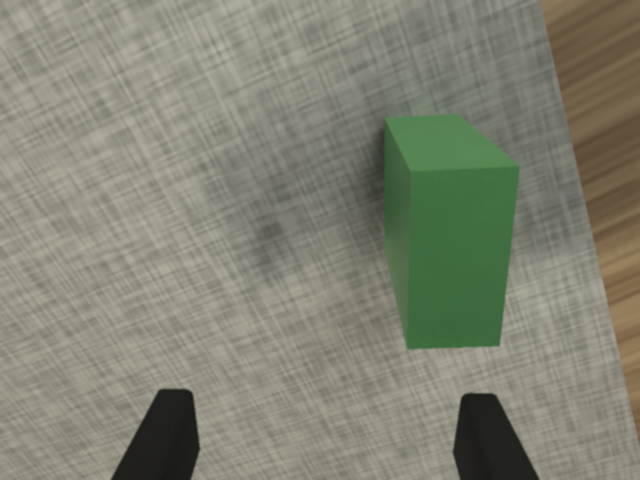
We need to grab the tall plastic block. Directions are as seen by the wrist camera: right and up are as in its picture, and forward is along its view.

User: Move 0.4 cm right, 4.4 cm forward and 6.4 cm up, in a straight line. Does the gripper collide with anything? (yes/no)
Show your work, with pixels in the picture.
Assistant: Path of the gripper's tip: (326, 424) to (336, 193)
Height above the table: 6.8 cm to 0.1 cm
After 1.6 cm, a finger hits the tall plastic block at (468, 346).
Answer: yes

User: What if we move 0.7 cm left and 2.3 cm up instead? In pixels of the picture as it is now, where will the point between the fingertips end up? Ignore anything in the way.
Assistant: (299, 335)

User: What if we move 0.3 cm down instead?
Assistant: (326, 435)

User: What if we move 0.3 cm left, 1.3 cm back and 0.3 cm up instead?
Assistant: (314, 431)

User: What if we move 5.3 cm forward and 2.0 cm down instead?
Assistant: (324, 425)

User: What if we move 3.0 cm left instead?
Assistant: (210, 424)

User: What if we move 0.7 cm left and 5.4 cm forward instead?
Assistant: (305, 371)

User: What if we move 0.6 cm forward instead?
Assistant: (324, 416)
